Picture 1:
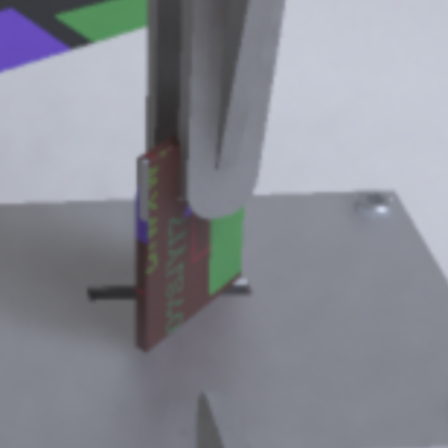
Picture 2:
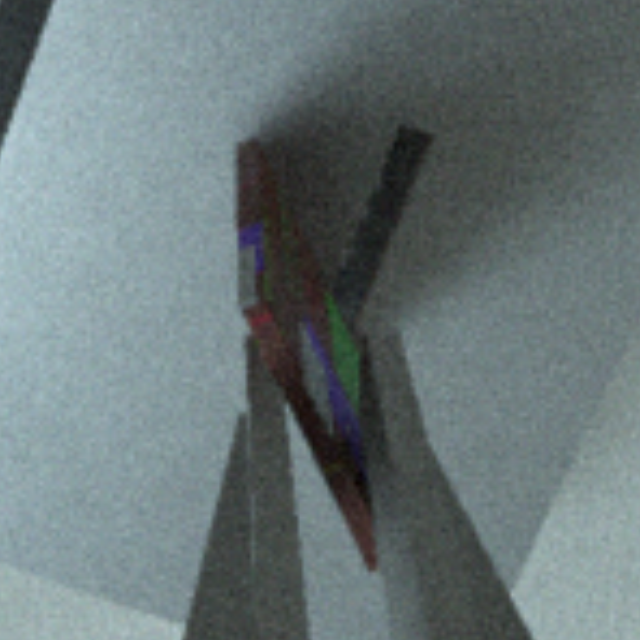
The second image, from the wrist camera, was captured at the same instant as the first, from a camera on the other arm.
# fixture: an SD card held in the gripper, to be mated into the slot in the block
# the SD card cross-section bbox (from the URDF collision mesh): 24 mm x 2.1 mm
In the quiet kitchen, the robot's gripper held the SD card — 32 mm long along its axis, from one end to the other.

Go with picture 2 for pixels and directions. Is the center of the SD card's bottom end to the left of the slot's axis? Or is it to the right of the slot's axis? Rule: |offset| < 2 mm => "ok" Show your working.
Leading end at (299, 251), slot at (366, 250)
Gap along the axis ≈ 0.2 mm
Pushed straight in, it lands at (299, 250)
Its miss has a component of 67.6 px to the left
Scale that way ≈ 10.9 px/mm
Offset = 67.6 / 10.9 = 6.2 mm
Answer: left

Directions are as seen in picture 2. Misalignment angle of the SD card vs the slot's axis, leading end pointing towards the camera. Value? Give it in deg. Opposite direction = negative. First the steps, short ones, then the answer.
If it were straight, the SD card would be seen about 25° from end-on
It's seen about 25° from end-on
Its tail end leans 25 - 25 = 0°
Answer: 0

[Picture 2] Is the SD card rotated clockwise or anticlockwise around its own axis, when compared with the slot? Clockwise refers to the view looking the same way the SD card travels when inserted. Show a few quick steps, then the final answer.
Across its leading end, its midline runs from (288, 255) to (309, 247)
Matched to the slot, that would run from (288, 247) to (309, 255)
So it's rolled about 44° anticlockwise
Answer: anticlockwise

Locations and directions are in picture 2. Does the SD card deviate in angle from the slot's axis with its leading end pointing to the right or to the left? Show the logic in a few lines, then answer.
Leading end at (299, 251)
30 mm back along its center line: (317, 424)
If it were straight, that would be at (302, 427)
The difference has a component of 15.1 px to the right
At about 13.45 px/mm, that's 15.1 / 13.45 = 1.1 mm
Its tail end leans asin(1.1 / 30) = 2° that way, so its leading end points to the left
Answer: left

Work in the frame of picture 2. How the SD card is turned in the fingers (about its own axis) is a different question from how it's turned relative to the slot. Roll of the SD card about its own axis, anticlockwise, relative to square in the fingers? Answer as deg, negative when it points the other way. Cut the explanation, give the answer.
24
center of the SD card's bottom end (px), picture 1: (189, 312)
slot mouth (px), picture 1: (169, 290)
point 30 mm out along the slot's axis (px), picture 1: (178, 123)
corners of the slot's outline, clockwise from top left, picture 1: (88, 287), (246, 281), (250, 293), (90, 299)
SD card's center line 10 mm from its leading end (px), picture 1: (191, 257)
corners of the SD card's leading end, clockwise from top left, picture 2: (235, 144), (256, 135), (361, 355), (341, 363)
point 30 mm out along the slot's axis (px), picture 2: (385, 426)
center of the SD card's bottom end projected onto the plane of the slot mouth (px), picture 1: (189, 313)

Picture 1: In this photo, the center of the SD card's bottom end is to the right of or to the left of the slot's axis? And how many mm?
3.3 mm right

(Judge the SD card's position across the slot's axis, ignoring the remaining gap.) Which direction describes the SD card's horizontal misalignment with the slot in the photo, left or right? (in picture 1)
Right
